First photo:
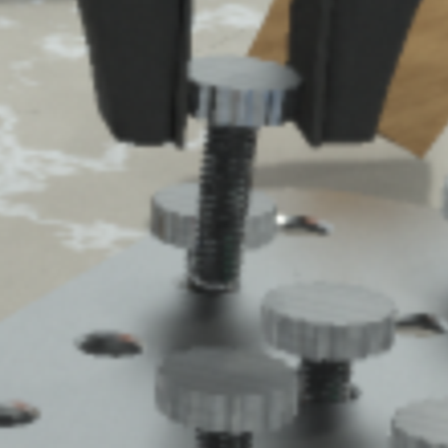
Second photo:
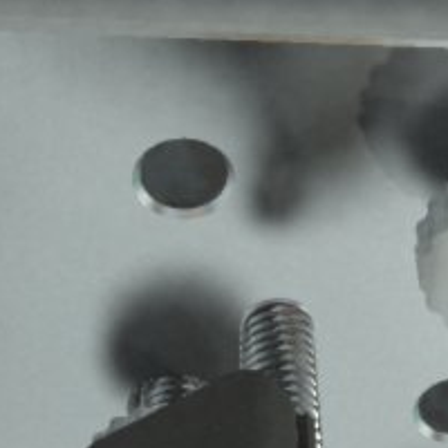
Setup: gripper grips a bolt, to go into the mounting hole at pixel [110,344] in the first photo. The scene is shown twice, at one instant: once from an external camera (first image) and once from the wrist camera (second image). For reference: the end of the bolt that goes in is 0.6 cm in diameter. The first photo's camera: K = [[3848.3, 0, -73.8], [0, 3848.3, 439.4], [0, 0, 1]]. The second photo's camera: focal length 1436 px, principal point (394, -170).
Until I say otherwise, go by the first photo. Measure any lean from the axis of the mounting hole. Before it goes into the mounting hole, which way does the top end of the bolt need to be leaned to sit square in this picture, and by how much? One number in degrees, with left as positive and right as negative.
3°
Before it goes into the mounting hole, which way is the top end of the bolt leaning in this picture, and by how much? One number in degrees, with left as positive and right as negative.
-3°
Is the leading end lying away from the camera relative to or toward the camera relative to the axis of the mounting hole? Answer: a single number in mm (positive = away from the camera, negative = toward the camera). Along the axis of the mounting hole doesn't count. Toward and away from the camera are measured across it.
3.7
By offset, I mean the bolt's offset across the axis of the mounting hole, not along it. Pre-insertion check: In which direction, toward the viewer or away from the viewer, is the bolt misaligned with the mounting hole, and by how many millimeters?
Away from the viewer, 3.7 mm
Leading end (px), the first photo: (214, 280)
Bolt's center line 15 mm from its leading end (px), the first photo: (229, 149)
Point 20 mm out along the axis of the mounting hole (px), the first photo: (119, 170)
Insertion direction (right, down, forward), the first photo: [-0.03, 0.93, 0.36]
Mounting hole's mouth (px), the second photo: (183, 179)
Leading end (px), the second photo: (276, 322)
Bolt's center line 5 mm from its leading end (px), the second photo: (278, 372)
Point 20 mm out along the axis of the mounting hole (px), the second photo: (168, 369)
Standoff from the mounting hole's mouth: 6.9 mm
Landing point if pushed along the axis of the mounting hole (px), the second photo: (276, 262)
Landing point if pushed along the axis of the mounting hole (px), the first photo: (211, 339)
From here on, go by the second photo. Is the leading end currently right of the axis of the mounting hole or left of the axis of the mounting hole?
Right
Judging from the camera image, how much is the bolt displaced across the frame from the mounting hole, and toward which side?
7.9 mm toward the right
